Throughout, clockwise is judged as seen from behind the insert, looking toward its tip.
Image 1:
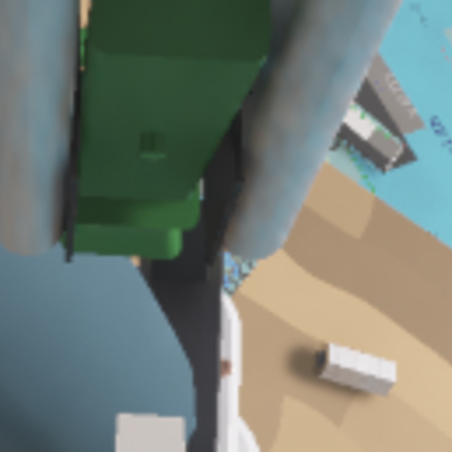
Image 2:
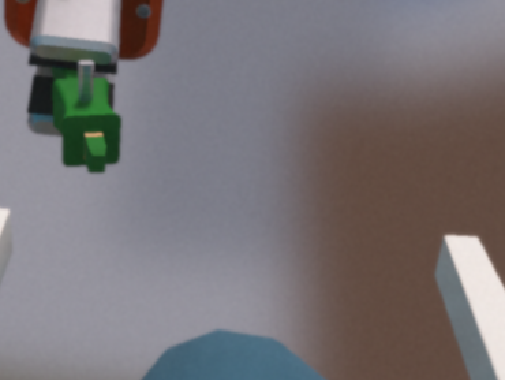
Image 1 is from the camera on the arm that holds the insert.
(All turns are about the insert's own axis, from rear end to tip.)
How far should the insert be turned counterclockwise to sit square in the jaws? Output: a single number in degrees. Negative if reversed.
2.5
